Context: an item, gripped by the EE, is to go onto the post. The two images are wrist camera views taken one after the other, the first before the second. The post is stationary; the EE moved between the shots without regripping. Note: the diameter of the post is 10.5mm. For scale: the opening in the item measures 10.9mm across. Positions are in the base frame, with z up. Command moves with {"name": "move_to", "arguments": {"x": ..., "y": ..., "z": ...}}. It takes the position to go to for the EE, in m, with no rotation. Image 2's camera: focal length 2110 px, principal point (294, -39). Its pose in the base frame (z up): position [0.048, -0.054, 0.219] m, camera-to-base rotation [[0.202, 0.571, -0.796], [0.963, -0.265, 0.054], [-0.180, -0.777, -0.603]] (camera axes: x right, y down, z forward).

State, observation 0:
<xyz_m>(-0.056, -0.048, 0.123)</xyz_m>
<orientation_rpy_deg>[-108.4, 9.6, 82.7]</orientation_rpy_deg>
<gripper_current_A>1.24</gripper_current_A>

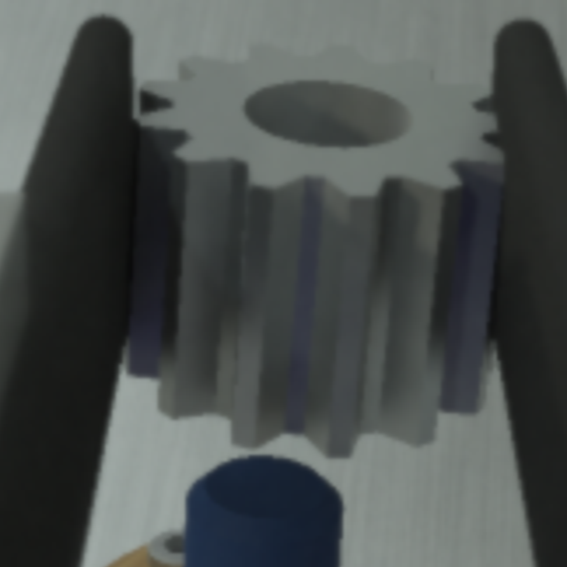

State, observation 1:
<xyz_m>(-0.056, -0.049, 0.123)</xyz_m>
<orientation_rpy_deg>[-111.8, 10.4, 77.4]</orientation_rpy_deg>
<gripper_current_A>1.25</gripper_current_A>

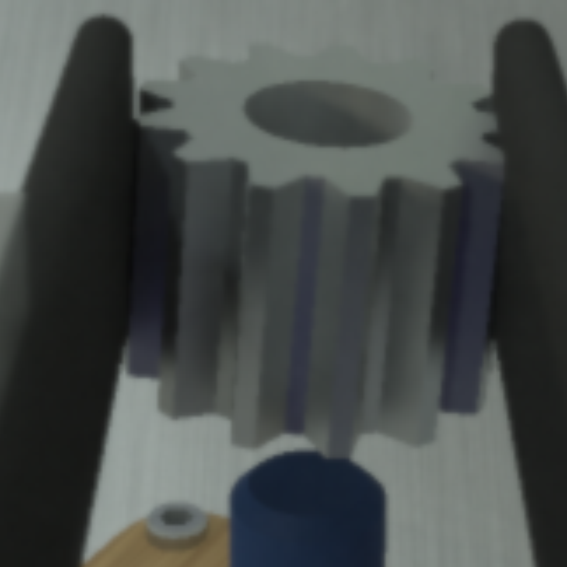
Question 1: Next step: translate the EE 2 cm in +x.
{"name": "move_to", "arguments": {"x": -0.036, "y": -0.049, "z": 0.123}}
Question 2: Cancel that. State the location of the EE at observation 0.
(-0.056, -0.048, 0.123)
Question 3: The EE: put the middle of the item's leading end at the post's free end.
{"name": "move_to", "arguments": {"x": -0.052, "y": -0.051, "z": 0.116}}
